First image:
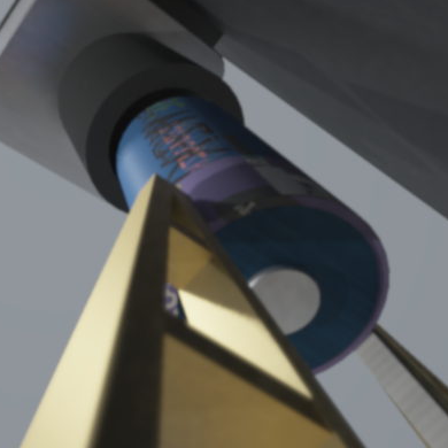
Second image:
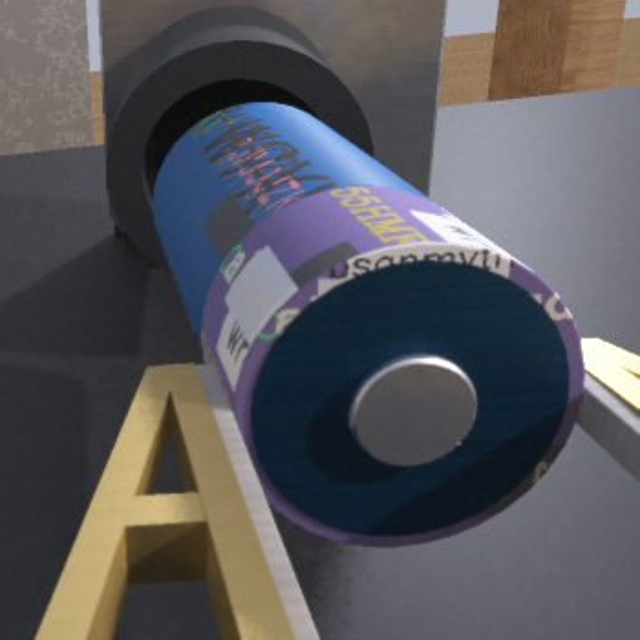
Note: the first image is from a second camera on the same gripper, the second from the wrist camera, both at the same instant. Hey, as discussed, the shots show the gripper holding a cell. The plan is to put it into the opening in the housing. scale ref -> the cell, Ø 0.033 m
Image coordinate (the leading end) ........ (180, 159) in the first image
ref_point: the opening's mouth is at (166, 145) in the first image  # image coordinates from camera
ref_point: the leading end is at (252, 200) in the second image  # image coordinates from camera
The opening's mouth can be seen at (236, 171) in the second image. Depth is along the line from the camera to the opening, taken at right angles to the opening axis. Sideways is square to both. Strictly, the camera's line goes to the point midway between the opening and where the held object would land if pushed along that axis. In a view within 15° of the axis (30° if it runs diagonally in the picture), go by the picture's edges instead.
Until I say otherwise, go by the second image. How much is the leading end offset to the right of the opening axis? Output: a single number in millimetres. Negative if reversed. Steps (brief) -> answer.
Leading end at (252, 200), opening at (236, 171)
Gap along the axis ≈ 13.3 mm
Pushed straight in, it lands at (247, 174)
Its miss has a component of 10.8 px to the right
Scale that way ≈ 5.72 px/mm
Offset = 10.8 / 5.72 = 1.9 mm
Final answer: +1.9
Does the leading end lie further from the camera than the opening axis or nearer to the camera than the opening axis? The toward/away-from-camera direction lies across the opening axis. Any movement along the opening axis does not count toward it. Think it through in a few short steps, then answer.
The second image: leading end at (252, 200), opening at (236, 171)
The first image: leading end at (180, 159), opening at (166, 145)
Let g be the gap along the axis, d the offset away from the second image's camera, and s the offset to the right in the second image
s ≈ 1.9 mm
In the second image it looks 5.1 mm out along the axis: 0.32 g + 0.95 d - 0.02 s = 5.1
In the first image it looks 5.0 mm out along the axis: 0.51 g - 0.31 d - 0.8 s = 5.0
Solving: g = 13.3 mm, d = 0.9 mm
Final answer: further
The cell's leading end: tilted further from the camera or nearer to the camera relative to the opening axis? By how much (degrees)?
0°
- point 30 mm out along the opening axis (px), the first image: (213, 194)
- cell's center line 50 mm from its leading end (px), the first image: (250, 259)
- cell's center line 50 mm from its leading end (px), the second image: (365, 349)
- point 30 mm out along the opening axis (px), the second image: (245, 236)
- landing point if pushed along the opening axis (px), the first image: (162, 140)
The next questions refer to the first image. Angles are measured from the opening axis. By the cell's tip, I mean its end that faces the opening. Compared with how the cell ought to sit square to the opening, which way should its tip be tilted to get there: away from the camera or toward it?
Toward it
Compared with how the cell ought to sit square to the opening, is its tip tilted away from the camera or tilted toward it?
Away from the camera
